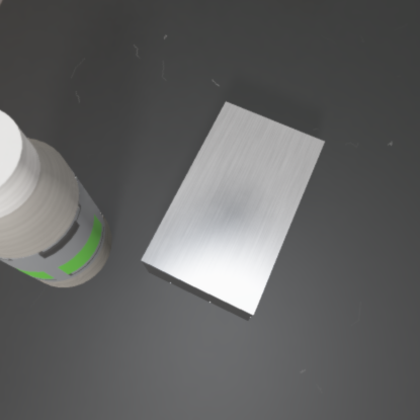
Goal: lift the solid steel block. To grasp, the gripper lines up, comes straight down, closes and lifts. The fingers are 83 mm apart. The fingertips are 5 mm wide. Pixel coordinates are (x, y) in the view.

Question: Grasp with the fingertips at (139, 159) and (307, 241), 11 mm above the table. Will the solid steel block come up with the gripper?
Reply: Yes.
